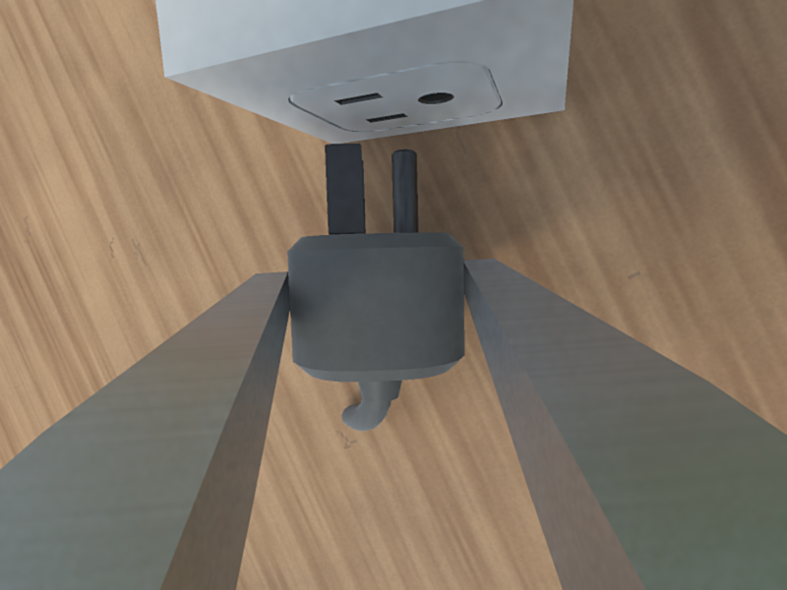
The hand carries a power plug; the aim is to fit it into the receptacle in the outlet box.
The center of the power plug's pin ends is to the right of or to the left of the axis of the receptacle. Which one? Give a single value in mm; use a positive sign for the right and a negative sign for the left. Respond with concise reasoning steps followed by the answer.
Tip at (373, 152), receptacle at (401, 104)
Gap along the axis ≈ 5.8 mm
Pushed straight in, it lands at (370, 119)
Its miss has a component of 31.7 px to the left
Scale that way ≈ 5.65 px/mm
Offset = 31.7 / 5.65 = 5.6 mm
Answer: -5.6
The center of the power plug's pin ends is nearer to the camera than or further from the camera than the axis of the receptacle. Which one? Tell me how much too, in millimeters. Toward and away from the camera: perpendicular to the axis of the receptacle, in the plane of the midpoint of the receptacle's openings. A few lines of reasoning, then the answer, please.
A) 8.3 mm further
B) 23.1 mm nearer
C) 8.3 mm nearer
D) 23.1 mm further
Tip at (373, 152), receptacle at (401, 104)
Gap along the axis ≈ 5.8 mm
Pushed straight in, it lands at (370, 119)
Its miss has a component of 13.4 px further from the camera
Scale that way ≈ 1.62 px/mm
Offset = 13.4 / 1.62 = 8.3 mm
Answer: A
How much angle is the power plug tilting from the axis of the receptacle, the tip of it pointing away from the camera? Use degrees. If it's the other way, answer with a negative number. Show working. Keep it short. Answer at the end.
If it were straight, the power plug would be seen about 79° from end-on
It's seen about 77° from end-on
Its back end leans 79 - 77 = 2° nearer to the camera, so its tip points further from the camera
Answer: +2
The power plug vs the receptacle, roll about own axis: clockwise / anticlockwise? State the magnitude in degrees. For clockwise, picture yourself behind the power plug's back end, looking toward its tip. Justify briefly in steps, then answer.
Across its tip, its midline runs from (329, 152) to (416, 151)
Matched to the receptacle, that would run from (333, 156) to (414, 147)
So it's rolled about 22° clockwise
Answer: clockwise, 22°
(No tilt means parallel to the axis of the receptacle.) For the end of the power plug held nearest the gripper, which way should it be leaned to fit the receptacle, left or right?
right
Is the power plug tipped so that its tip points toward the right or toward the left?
Its tip points toward the right.
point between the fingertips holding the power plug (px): (376, 275)
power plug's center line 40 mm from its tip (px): (379, 361)
